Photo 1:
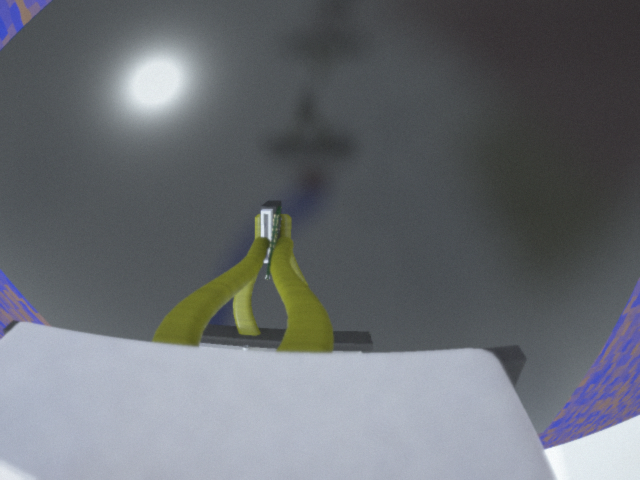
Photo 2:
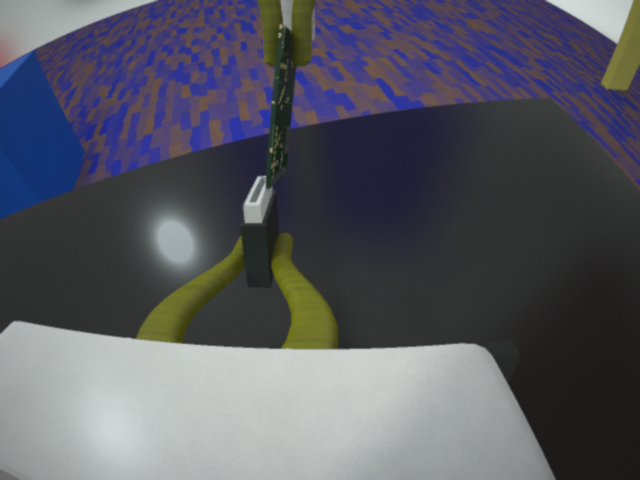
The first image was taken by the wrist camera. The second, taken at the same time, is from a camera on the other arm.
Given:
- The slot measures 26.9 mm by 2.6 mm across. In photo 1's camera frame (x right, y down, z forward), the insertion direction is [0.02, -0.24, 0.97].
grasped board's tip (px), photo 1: [276, 229]
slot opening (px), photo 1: [266, 237]
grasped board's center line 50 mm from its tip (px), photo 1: [272, 245]
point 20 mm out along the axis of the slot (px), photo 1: [259, 246]
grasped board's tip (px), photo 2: [276, 180]
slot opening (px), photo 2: [258, 188]
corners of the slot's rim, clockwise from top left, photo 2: [261, 177], [267, 177], [256, 202], [248, 202]
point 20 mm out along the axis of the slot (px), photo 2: [255, 135]
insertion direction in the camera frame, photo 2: [0.00, 0.88, 0.48]
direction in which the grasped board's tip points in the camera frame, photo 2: [-0.11, 0.91, 0.41]
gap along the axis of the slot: 1.4 mm
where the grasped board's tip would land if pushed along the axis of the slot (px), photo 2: [276, 183]
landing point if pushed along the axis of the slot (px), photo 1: [277, 228]

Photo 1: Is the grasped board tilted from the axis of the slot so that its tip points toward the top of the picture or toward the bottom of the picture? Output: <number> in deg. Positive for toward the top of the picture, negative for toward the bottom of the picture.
-4

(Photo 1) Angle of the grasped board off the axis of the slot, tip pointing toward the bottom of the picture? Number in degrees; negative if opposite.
+4

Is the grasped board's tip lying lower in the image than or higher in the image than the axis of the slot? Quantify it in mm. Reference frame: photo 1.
higher, 4.9 mm

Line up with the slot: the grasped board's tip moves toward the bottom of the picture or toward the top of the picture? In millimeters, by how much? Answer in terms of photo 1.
down, 4.9 mm

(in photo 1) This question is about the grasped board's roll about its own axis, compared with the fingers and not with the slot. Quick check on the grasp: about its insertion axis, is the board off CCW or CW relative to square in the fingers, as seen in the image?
CW

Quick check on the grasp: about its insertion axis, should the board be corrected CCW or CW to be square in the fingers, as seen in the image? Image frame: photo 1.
CCW

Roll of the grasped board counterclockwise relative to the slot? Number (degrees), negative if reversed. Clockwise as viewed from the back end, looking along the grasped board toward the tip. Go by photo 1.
-8

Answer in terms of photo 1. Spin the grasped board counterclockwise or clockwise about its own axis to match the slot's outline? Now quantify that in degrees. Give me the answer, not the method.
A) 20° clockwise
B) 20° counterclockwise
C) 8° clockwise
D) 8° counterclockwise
D
